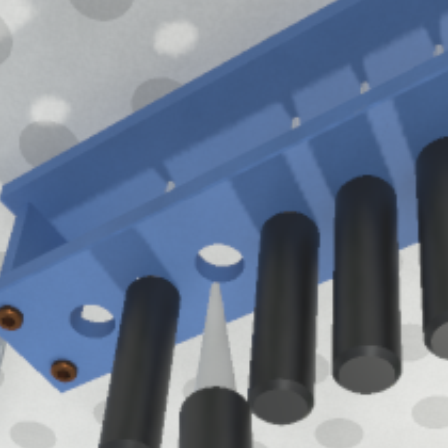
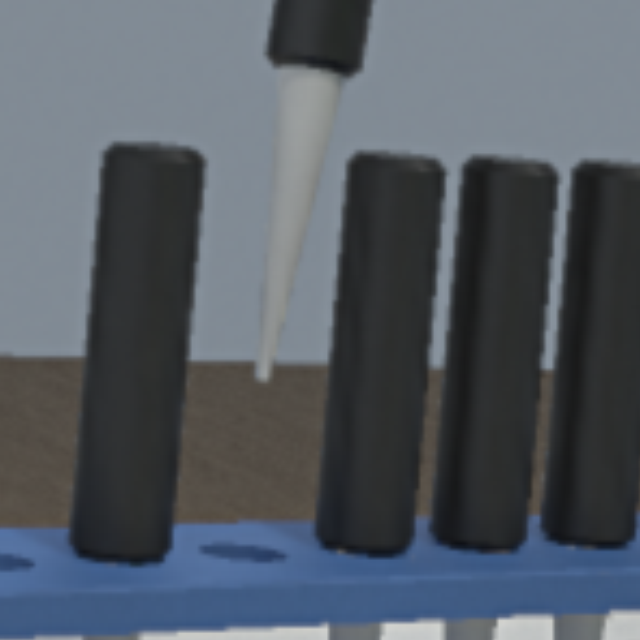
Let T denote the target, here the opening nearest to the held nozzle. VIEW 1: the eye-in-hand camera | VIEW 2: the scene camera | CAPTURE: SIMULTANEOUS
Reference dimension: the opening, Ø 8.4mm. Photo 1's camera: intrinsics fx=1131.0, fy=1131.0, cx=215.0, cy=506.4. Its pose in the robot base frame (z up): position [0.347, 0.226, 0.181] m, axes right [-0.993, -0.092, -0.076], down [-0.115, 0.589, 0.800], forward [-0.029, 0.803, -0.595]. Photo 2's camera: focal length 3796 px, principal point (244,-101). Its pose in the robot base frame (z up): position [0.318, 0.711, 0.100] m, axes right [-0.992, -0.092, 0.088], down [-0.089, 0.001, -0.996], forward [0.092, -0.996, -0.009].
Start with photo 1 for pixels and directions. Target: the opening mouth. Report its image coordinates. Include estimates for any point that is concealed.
(219,263)
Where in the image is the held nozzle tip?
(215,286)
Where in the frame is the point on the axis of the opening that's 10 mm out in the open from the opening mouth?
(215,304)
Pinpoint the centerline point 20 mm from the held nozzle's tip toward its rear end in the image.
(215,364)
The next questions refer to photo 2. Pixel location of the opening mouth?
(243,552)
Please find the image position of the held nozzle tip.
(262,379)
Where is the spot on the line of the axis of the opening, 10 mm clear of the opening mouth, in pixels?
(252,447)
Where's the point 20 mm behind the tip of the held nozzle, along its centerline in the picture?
(295,176)
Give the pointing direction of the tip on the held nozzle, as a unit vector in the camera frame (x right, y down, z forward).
[-0.16, 0.97, -0.16]
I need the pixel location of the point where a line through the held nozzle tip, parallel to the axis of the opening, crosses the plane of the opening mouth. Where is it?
(248,536)
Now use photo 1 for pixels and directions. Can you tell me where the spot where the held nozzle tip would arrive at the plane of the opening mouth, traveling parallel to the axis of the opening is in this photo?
(222,221)
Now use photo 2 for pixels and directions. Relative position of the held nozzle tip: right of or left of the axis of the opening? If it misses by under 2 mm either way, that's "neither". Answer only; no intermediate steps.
neither
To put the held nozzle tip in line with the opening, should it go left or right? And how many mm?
0 mm
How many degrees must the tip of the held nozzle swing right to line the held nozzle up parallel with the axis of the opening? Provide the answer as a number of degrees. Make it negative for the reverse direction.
4
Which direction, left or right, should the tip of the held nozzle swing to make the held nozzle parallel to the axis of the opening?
right
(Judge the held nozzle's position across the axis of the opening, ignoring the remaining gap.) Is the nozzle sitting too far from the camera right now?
Yes
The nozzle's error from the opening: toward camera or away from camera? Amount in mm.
Away from camera, 9 mm.
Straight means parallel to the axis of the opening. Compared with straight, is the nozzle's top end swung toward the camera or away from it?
The top end is swung away from the camera.
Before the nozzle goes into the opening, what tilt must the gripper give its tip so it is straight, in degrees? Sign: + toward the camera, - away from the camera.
-10°
